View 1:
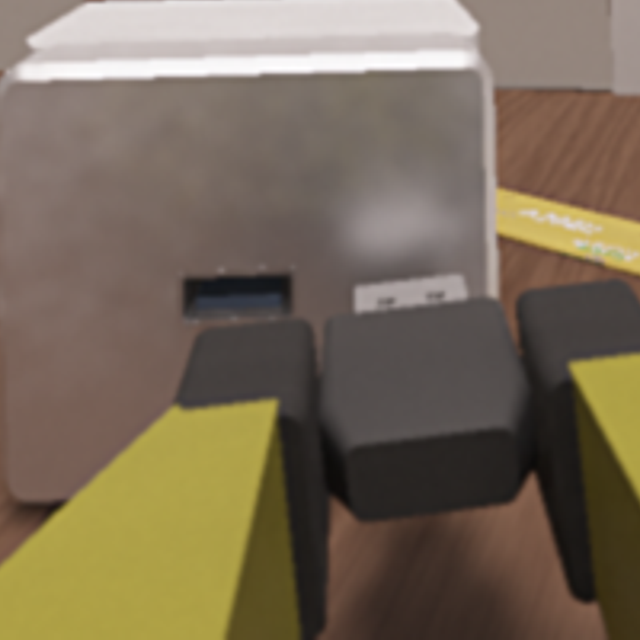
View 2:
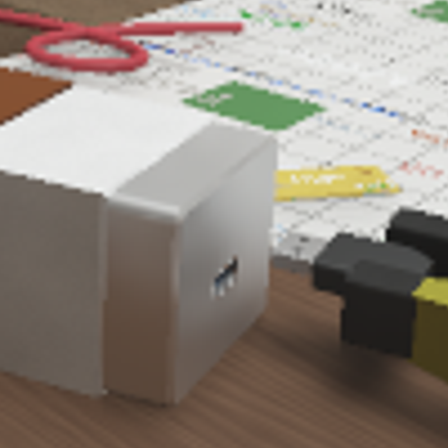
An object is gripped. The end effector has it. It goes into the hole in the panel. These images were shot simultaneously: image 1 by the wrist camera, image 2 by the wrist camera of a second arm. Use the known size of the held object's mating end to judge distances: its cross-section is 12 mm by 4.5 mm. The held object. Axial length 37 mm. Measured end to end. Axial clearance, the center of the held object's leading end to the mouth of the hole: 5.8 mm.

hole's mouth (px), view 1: (237, 296)
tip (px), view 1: (410, 300)
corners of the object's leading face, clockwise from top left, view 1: (354, 286), (462, 273), (466, 314), (358, 327)
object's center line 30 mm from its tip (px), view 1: (427, 430)
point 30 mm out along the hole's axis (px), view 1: (212, 419)
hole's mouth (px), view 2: (225, 276)
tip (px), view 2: (279, 247)
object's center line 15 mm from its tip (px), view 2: (336, 262)
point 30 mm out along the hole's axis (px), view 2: (345, 306)
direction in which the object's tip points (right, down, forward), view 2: [-0.92, -0.22, 0.33]
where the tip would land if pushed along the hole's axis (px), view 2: (257, 242)
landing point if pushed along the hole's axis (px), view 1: (407, 281)
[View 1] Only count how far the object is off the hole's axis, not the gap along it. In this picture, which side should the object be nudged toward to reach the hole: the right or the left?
It should be nudged toward the left.
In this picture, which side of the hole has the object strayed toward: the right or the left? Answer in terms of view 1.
It has strayed toward the right.
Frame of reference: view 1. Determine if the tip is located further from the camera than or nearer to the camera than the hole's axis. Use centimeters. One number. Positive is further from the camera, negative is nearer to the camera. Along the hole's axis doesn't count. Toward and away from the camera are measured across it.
-0.16
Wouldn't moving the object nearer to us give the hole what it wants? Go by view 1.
No
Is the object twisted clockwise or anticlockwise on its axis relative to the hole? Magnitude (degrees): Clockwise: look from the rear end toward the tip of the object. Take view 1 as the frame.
anticlockwise, 5.0°
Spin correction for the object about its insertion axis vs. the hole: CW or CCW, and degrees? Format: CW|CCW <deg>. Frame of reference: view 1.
CW 5.0
